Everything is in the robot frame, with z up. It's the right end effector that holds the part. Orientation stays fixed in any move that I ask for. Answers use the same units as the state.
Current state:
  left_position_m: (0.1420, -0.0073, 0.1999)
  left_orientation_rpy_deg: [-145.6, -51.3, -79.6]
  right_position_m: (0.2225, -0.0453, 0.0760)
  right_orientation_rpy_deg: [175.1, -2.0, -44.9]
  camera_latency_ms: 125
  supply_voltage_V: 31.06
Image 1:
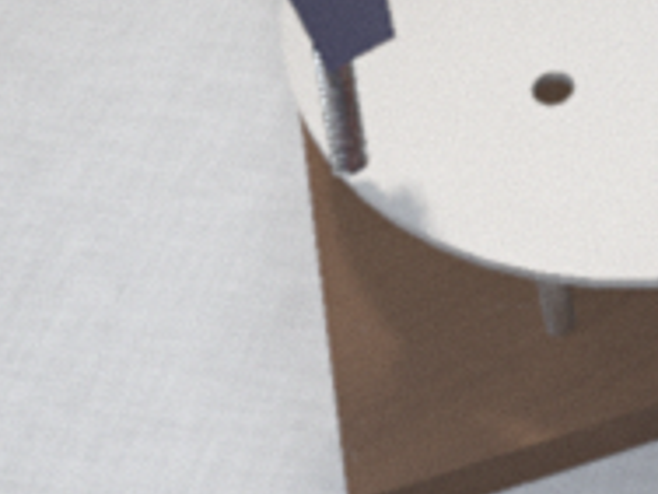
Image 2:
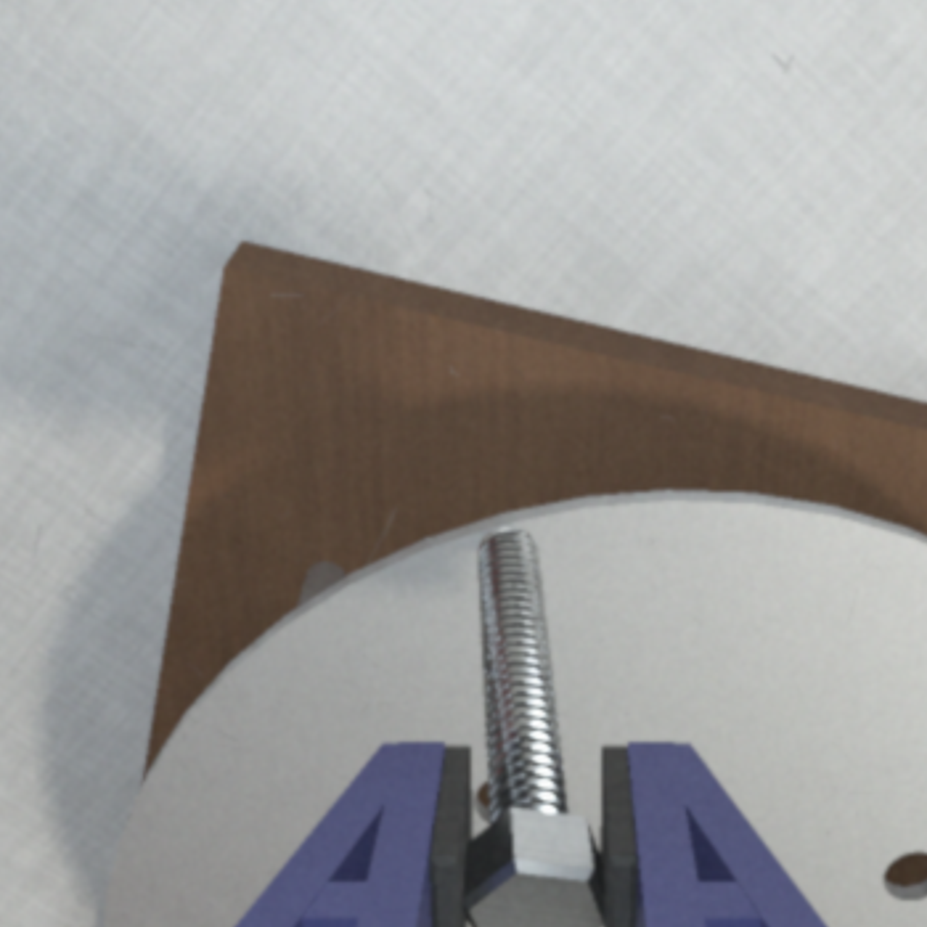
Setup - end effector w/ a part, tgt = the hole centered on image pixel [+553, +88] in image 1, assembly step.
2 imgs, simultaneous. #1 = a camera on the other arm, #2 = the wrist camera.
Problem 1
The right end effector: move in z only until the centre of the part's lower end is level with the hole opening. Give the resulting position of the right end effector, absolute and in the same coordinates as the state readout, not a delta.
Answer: (0.2225, -0.0453, 0.0708)
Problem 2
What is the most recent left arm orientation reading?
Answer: [-145.6, -51.3, -79.6]
